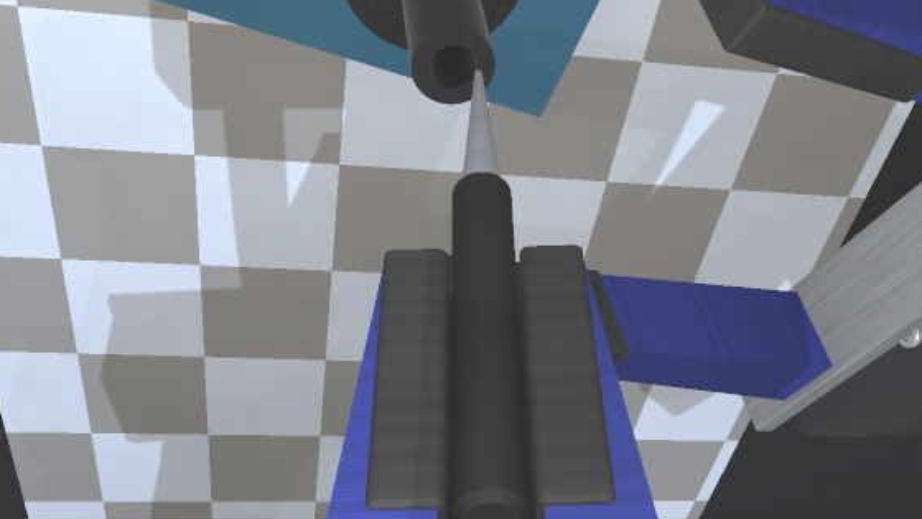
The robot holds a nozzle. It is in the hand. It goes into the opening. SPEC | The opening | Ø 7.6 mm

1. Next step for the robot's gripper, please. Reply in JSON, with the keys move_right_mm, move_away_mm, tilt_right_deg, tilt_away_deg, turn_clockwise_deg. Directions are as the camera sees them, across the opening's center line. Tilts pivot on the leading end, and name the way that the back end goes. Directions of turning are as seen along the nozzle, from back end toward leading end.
{"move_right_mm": -3.7, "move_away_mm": -0.8, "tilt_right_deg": 6, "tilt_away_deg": 1, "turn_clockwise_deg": 0}
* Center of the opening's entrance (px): (453, 67)
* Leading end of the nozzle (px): (478, 73)
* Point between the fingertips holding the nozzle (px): (484, 306)
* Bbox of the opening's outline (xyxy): [429, 45, 476, 88]
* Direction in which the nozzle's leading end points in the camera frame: [-0.02, -0.72, 0.70]
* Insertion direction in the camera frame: [-0.12, -0.72, 0.69]
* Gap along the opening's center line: 2 mm
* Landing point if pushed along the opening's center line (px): (476, 66)
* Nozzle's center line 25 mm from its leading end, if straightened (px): (498, 165)
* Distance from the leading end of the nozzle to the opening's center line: 4 mm
